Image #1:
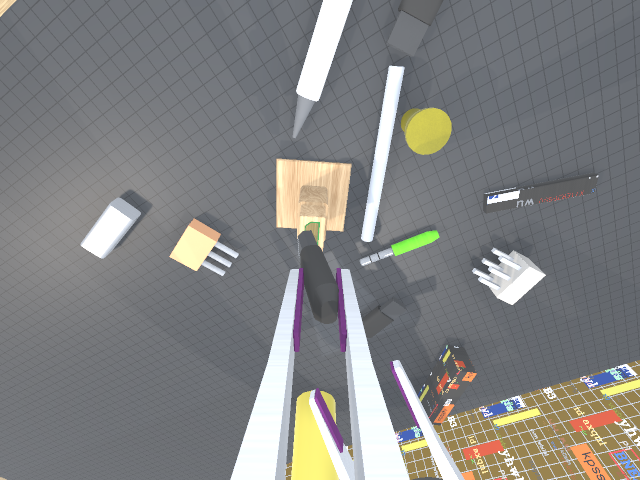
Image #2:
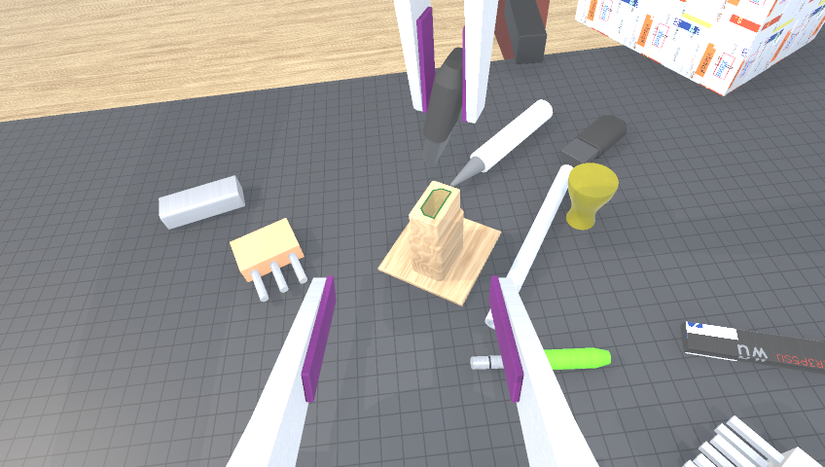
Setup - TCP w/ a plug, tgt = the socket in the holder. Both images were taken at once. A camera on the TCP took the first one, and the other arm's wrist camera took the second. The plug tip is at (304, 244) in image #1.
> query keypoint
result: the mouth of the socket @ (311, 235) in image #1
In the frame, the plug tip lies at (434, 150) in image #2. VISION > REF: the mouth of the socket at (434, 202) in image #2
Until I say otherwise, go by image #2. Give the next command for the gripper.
Tilt the plug's back end 12° left and 7° away from the camera, pivoting on its tip. Roll it 4° clockwise, as seen from its back end. Shift the plug 1.1 mm left and 9.6 mm toward the camera. Then slide it straight in.
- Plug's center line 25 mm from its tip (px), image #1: (314, 271)
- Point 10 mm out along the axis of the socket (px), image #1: (311, 243)
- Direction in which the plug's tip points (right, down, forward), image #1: [-0.23, -0.51, 0.83]
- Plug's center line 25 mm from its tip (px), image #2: (443, 113)
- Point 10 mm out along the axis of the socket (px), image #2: (434, 188)
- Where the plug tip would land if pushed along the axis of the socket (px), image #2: (436, 188)
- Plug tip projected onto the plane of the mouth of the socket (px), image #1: (306, 223)

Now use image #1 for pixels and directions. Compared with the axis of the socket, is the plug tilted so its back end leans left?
No

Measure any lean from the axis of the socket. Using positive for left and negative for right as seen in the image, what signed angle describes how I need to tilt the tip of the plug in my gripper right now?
-14°

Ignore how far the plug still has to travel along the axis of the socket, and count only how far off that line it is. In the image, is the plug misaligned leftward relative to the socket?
Yes

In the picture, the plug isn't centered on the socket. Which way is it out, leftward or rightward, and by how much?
Leftward, 3.8 mm
